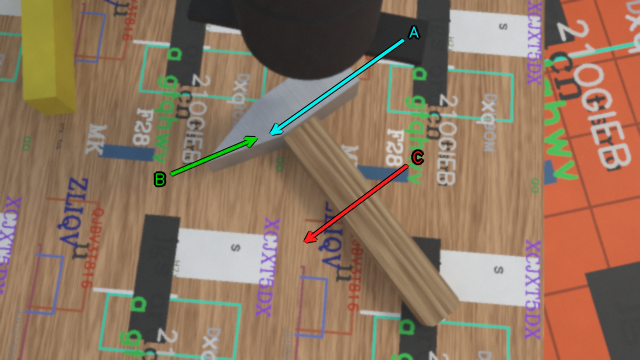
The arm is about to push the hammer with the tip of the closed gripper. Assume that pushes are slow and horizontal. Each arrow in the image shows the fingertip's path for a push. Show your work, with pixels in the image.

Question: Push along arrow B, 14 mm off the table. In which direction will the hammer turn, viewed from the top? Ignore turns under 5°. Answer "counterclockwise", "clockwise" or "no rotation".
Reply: Center of mass: (298, 118)
Path: (172, 173) to (254, 138)
Looking along the push, its line passes 1 mm right of the center of mass.
The fingertip meets that side 61° from head-on, so it slides along it, and the force ends up right of the center of mass.
That turns it counterclockwise.
Answer: counterclockwise
